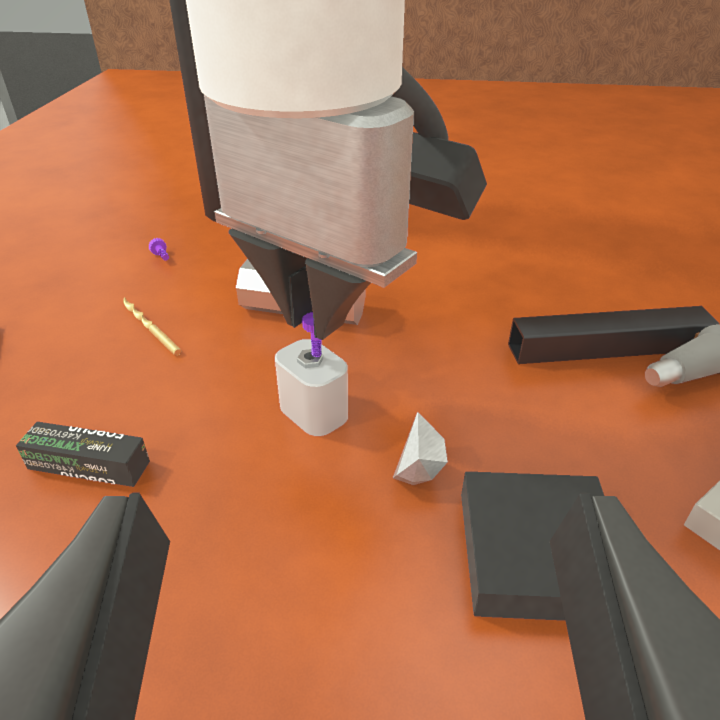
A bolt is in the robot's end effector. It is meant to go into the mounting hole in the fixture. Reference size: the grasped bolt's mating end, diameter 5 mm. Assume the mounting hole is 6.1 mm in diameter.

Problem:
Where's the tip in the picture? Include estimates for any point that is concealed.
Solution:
(316, 354)
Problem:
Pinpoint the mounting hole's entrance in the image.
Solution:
(310, 355)
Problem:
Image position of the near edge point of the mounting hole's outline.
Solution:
(310, 359)
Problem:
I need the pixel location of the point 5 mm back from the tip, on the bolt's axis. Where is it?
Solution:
(316, 345)
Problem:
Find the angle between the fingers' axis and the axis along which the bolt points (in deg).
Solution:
1°
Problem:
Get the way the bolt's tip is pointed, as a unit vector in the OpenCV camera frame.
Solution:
[-0.01, 0.79, 0.61]
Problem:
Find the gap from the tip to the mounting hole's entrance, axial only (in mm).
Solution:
1 mm
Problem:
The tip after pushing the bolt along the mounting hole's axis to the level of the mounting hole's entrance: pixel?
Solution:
(316, 355)
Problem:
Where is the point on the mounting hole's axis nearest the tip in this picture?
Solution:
(309, 354)
